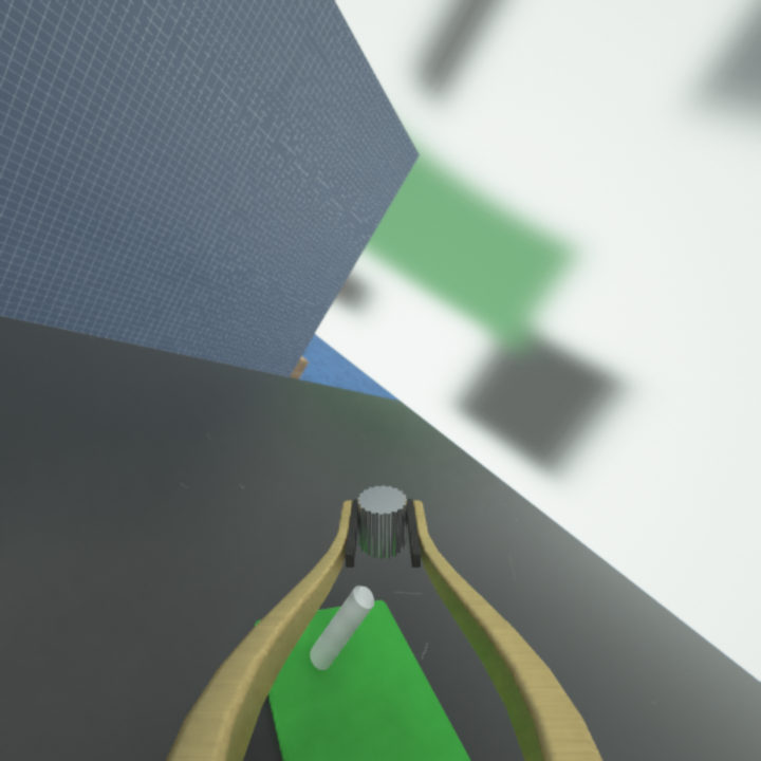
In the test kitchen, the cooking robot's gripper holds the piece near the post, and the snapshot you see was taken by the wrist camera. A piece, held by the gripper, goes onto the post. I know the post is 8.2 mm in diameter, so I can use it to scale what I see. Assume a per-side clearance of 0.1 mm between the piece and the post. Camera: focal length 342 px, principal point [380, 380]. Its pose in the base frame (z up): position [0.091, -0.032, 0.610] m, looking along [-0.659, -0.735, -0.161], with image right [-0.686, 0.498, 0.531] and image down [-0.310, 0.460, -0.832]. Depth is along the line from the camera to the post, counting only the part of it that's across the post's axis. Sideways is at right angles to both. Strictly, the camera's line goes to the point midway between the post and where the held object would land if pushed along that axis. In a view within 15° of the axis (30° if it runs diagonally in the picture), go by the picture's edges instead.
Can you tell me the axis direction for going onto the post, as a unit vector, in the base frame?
[0.00, 0.00, -1.00]

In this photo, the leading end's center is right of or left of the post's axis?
Left

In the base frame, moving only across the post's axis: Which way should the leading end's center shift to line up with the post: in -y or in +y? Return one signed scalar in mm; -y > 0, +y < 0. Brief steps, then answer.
Move right ≈ 5.5 mm, along [-0.52, 0.86, 0.00]
Move away from the camera ≈ -8.0 mm, along [-0.86, -0.52, 0.00]
y: 5.5 × 0.86 + -8.0 × -0.52 = 8.9 mm
Answer: -8.9

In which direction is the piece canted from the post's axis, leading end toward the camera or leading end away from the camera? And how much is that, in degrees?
Away, 17 deg

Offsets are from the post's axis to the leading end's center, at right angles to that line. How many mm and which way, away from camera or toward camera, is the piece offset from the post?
8.0 mm away from the camera.

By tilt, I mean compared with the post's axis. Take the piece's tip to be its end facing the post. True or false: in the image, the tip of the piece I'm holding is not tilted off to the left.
True

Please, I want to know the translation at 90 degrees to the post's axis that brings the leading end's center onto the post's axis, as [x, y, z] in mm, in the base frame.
[4.0, 8.9, 0.0]
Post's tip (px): [365, 593]
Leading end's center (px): [382, 541]
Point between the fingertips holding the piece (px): [382, 504]
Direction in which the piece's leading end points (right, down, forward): [0.00, 0.97, 0.25]
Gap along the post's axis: 13.6 mm
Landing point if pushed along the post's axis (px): [362, 569]
